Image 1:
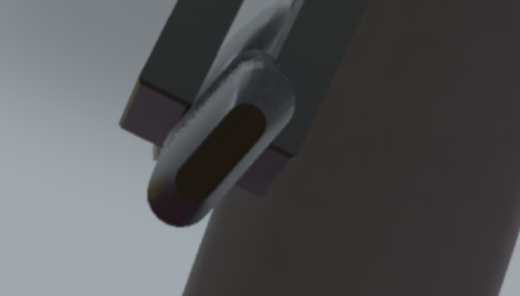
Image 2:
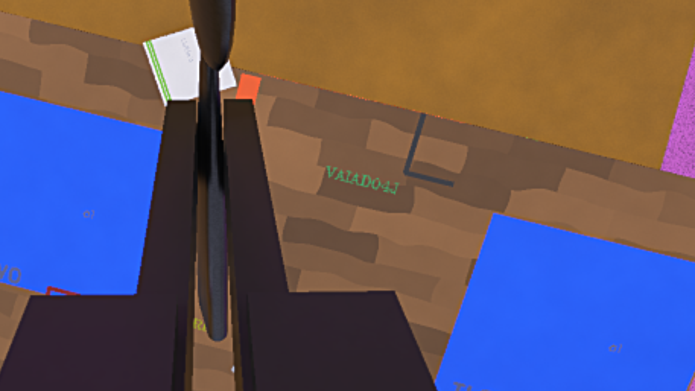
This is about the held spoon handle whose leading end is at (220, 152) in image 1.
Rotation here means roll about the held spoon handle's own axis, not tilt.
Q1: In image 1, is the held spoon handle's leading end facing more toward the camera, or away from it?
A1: toward

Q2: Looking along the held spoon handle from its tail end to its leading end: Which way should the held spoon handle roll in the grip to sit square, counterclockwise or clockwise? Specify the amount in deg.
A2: clockwise, 14.7 deg

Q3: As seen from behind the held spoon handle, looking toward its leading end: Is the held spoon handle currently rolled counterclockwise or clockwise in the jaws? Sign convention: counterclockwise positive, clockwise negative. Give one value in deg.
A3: 14.7
